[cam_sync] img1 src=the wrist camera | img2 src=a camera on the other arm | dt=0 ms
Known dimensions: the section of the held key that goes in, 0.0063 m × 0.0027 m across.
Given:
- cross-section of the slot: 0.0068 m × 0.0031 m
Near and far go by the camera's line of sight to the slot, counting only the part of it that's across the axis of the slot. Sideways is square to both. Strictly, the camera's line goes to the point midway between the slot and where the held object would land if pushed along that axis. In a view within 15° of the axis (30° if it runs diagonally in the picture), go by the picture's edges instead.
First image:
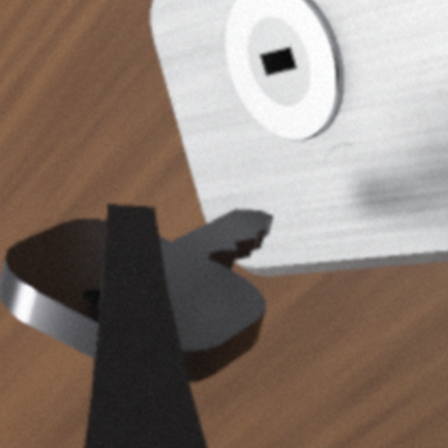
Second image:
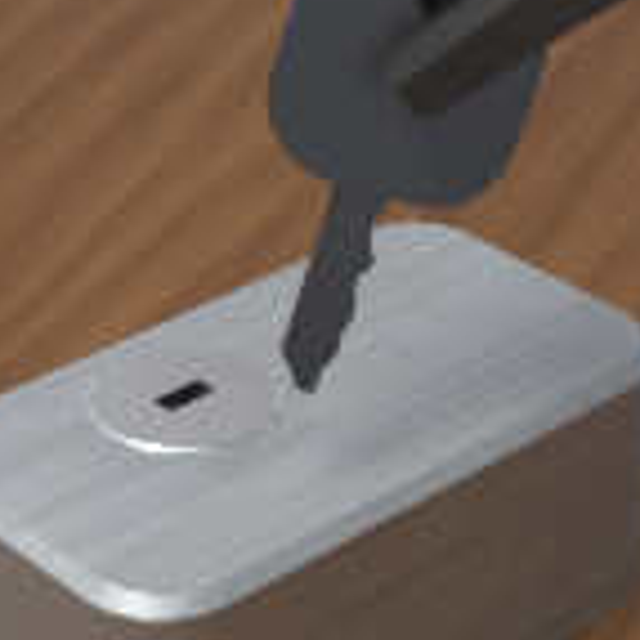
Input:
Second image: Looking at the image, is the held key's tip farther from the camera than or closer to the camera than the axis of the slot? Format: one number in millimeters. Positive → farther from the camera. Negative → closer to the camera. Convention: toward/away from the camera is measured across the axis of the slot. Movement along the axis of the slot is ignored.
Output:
-14.0

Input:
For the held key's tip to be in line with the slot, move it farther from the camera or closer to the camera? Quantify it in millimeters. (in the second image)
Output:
Farther, 14.0 mm

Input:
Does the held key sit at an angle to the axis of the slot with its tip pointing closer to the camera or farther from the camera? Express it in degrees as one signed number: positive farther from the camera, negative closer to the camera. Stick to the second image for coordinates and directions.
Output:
-17

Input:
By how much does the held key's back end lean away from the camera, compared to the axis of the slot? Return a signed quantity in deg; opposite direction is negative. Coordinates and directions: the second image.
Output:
17

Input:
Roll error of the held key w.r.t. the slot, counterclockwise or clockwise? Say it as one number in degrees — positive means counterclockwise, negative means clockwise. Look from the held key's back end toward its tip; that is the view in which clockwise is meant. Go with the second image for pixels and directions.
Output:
-34

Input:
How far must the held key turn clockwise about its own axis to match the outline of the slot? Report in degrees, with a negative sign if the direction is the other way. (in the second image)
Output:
-34

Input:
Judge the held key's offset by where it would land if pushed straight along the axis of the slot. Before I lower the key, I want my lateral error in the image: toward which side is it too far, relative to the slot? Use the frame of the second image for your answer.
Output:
The right.

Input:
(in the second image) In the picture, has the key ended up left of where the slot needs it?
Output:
No

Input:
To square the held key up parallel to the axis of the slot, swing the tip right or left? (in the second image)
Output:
Right

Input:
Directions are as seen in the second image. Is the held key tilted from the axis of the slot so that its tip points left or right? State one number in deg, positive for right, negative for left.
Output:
-17
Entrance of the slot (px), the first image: (278, 61)
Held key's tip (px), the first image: (265, 222)
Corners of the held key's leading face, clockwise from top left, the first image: (261, 210), (274, 215), (269, 235), (256, 229)
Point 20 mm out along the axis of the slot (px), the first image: (163, 97)
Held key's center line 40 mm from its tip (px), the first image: (109, 307)
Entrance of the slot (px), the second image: (184, 395)
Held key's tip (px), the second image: (302, 387)
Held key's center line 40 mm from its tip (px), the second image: (424, 19)
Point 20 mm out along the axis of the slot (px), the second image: (182, 236)
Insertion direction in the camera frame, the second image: [-0.02, 0.84, 0.54]
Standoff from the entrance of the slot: 9.9 mm
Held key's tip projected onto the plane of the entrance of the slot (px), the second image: (300, 466)
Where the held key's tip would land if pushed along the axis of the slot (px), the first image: (319, 200)
